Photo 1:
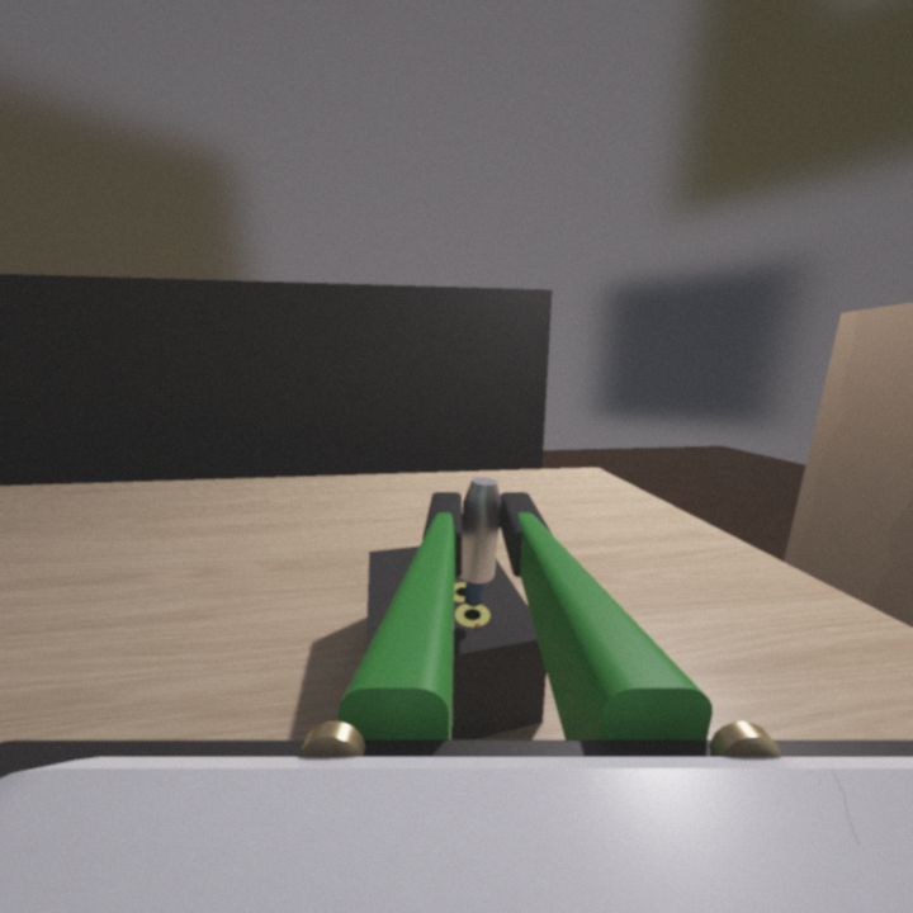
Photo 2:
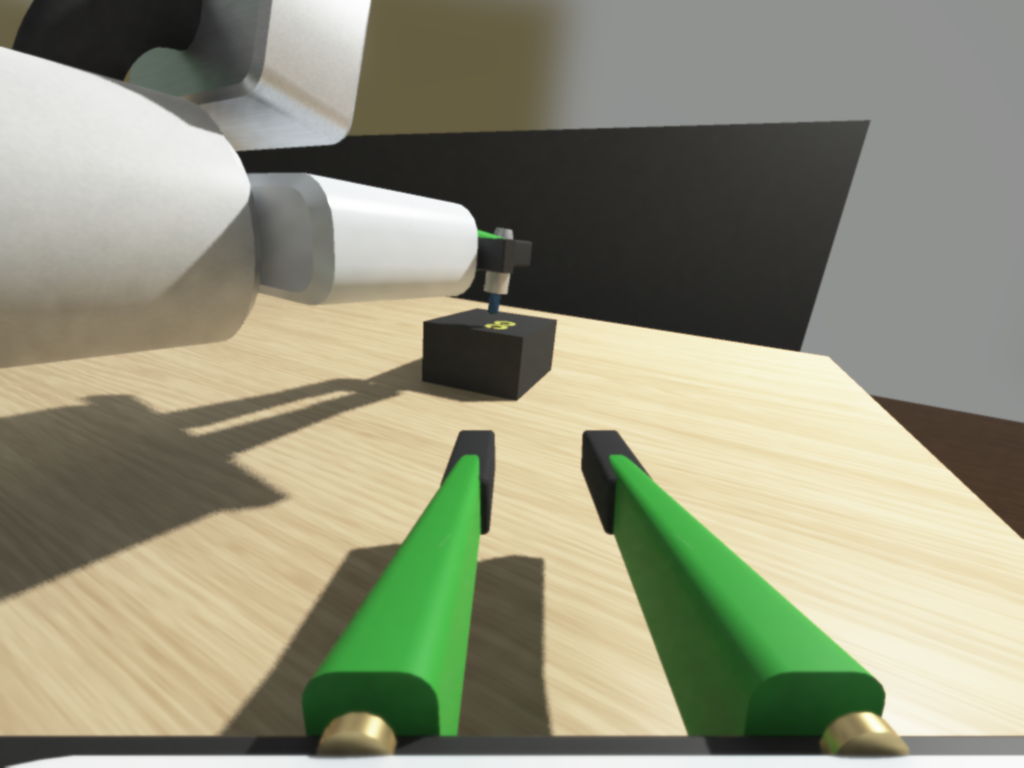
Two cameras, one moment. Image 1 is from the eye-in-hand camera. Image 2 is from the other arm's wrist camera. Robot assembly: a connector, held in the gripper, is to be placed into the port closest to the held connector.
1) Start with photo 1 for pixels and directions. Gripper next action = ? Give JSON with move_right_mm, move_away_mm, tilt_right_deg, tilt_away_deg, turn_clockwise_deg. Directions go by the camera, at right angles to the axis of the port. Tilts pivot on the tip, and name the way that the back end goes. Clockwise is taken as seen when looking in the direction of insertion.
{"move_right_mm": 0.0, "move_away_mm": 3.9, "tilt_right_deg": -4, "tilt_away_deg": 0, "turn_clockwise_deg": 0}
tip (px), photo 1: (472, 603)
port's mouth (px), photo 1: (472, 614)
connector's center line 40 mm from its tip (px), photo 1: (484, 483)
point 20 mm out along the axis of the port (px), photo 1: (472, 560)
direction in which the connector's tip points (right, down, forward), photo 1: [-0.08, 0.97, 0.22]
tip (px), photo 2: (492, 313)
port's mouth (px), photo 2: (496, 326)
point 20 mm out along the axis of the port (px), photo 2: (499, 287)
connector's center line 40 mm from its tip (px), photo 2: (504, 230)
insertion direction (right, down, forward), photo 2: [-0.09, 0.95, 0.31]
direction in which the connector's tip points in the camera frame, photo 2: [-0.15, 0.93, 0.35]
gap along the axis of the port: 7.2 mm
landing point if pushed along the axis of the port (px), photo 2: (491, 327)
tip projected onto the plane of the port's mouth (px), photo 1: (472, 622)

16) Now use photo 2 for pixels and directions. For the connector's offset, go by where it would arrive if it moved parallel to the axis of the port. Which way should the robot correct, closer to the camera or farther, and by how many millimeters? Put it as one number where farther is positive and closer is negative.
+3.1 mm

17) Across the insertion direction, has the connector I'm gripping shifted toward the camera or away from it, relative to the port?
It has shifted toward the camera.
